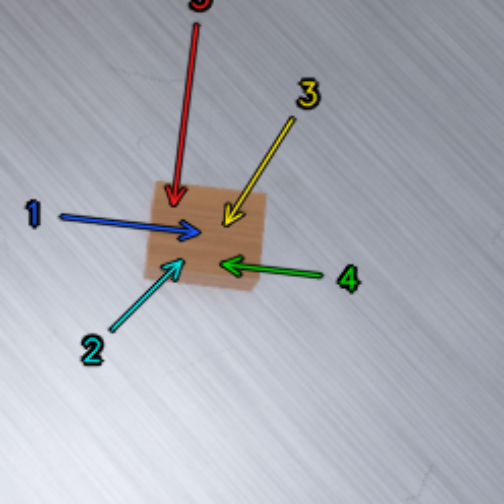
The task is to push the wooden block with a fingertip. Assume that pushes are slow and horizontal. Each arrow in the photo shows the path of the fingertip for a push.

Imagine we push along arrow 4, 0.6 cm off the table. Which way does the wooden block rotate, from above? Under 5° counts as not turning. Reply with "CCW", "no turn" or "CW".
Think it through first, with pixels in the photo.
The push goes from (320, 275) to (223, 264).
In the photo, it goes mostly left.
The center of mass is at (204, 236).
The push's line passes below the center of mass.
Pushing left, below the center of mass, turns it clockwise.
Answer: CW
